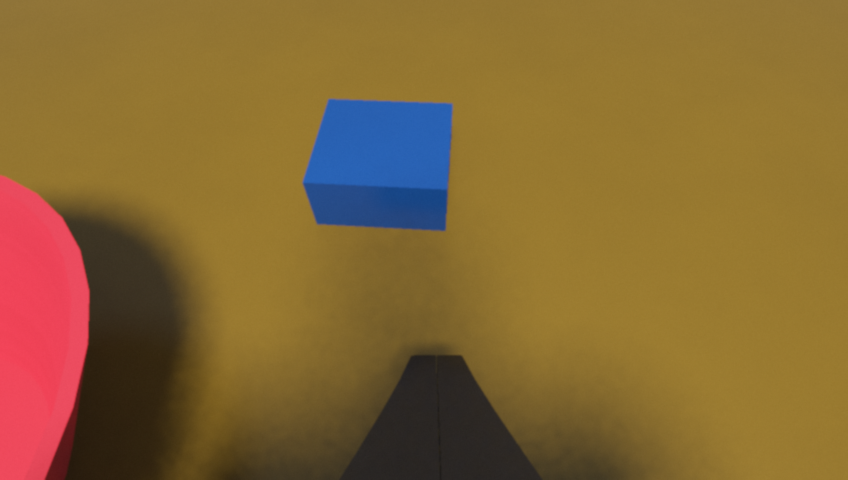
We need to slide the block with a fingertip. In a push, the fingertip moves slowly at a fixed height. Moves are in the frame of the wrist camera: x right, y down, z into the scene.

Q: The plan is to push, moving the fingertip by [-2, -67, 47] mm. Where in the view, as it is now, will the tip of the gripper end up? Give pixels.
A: [428, 149]

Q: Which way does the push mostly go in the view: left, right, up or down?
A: up

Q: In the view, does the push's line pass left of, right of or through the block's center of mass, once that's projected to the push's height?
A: Right of it

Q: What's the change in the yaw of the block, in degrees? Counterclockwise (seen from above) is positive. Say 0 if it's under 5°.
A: 33

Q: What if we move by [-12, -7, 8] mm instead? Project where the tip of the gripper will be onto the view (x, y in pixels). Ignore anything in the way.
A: [393, 330]

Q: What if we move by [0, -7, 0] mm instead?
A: [436, 334]

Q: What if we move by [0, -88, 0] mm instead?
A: [436, 38]

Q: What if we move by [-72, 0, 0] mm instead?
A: [173, 361]
